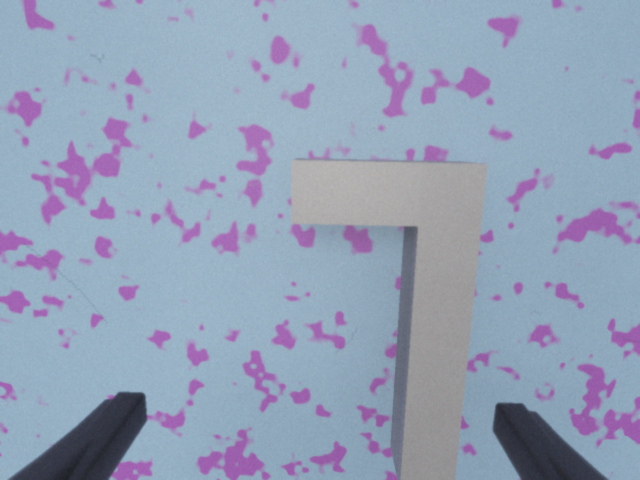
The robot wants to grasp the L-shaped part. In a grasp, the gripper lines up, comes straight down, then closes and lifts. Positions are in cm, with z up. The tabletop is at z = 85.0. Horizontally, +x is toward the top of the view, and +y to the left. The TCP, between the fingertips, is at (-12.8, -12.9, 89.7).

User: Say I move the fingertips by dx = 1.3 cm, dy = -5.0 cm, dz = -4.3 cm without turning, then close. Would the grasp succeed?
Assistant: Yes
